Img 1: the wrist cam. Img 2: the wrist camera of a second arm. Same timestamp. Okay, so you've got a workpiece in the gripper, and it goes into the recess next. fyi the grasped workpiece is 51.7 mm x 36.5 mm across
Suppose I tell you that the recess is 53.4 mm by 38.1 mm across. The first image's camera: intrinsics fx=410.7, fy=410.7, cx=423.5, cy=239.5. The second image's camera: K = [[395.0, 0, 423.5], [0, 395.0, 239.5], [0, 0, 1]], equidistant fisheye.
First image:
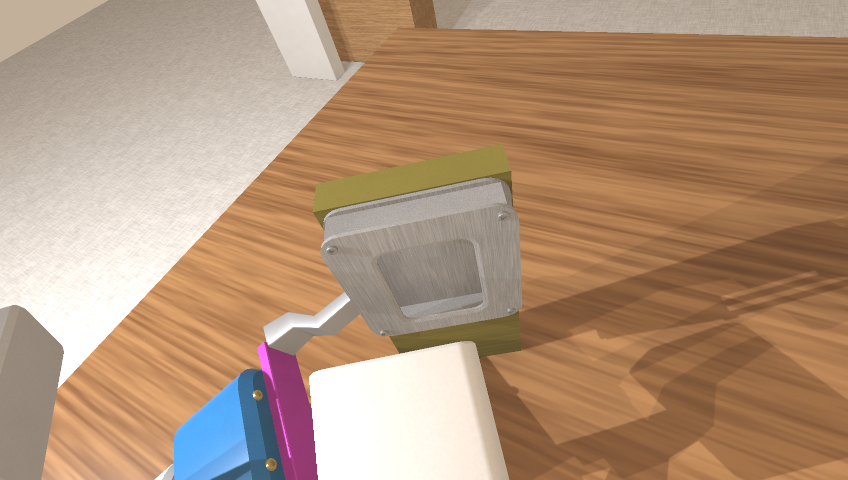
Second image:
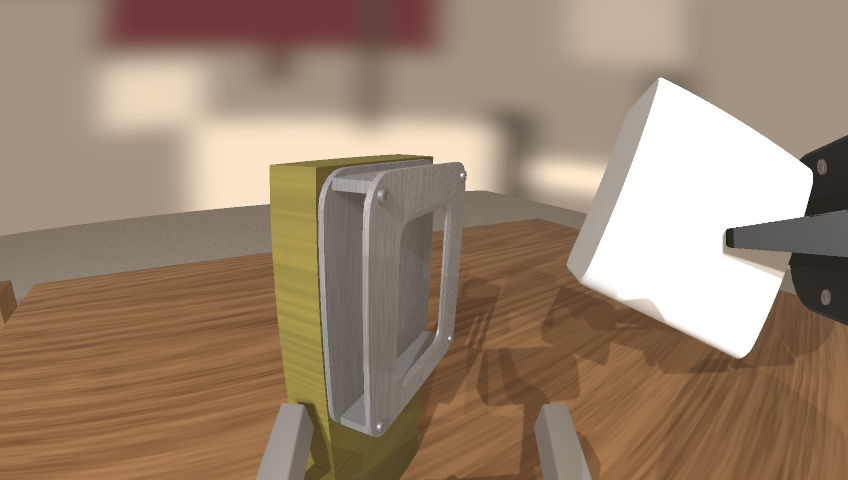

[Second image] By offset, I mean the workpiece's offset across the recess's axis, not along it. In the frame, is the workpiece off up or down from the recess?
up
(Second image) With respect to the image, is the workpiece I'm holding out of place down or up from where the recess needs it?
up
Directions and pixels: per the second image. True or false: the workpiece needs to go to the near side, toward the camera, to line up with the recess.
False
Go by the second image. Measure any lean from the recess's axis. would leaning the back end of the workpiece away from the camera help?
no
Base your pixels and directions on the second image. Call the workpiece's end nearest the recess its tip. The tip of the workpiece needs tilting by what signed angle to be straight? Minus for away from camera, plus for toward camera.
-8°
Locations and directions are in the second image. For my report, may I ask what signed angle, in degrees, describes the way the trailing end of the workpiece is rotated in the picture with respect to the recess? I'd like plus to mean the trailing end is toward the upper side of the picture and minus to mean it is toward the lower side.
-16°
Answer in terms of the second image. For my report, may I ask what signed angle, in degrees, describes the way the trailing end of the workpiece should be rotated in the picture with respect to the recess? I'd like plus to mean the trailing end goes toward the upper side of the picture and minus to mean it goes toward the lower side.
+16°
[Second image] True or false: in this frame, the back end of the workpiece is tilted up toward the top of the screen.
False
